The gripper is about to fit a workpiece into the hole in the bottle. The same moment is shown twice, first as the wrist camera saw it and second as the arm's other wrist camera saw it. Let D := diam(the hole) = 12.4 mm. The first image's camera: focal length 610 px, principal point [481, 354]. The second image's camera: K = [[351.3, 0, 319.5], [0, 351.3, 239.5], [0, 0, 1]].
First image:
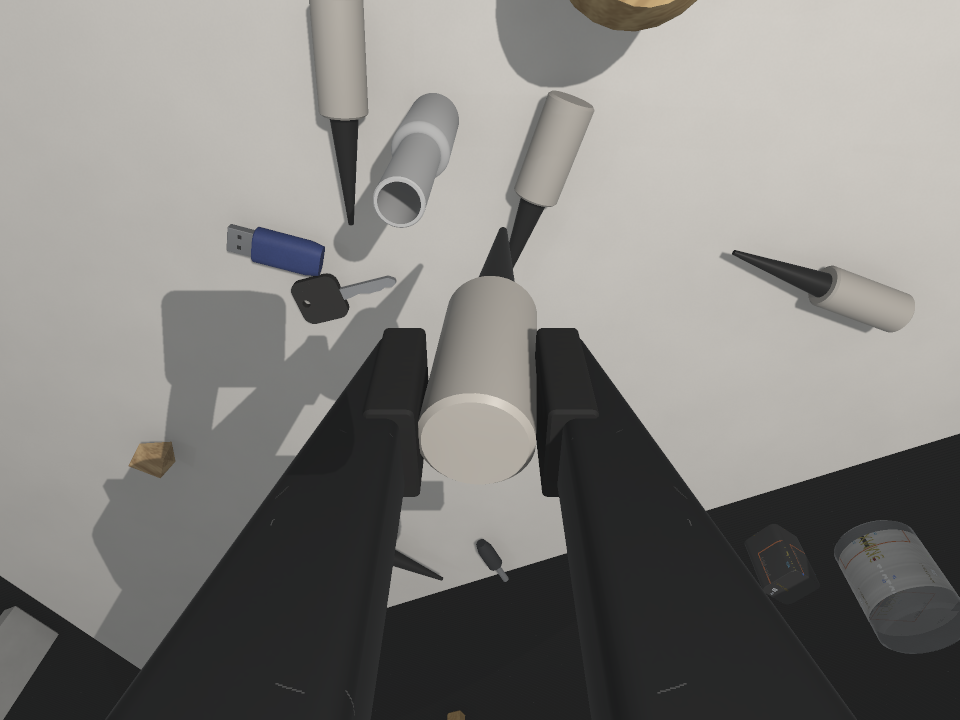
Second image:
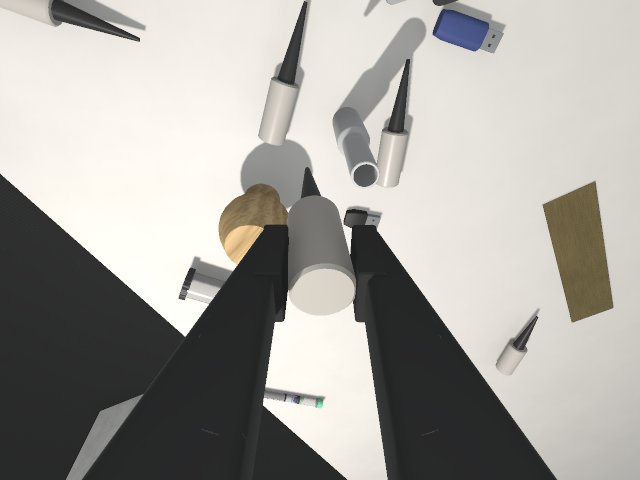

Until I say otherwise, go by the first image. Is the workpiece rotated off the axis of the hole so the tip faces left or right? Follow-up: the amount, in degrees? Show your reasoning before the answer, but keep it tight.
Tip at [503, 230]
50 mm back along its center line: [490, 323]
If it were straight, that would be at [501, 323]
The difference has a component of 10.4 px left
At about 4.73 px/mm, that's 10.4 / 4.73 = 2.2 mm
Its tail end leans asin(2.2 / 50) = 3° that way, so its tip points right
So: 3 deg right
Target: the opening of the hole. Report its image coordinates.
[399, 203]
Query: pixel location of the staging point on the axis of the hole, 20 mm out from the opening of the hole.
[387, 230]
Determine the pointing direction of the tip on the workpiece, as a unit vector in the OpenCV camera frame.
[0.08, -0.56, 0.83]
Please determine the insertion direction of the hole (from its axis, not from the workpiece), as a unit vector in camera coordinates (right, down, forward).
[0.04, -0.56, 0.83]
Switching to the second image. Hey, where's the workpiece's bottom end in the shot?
[307, 169]
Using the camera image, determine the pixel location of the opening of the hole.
[365, 175]
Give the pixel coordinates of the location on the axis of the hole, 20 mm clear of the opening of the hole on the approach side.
[371, 193]
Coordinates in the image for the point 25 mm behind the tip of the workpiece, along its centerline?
[310, 192]
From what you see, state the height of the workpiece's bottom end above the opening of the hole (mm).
5.0
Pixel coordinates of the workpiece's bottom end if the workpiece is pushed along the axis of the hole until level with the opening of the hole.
[307, 165]
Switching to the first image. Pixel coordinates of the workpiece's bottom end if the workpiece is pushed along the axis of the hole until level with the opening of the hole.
[503, 224]
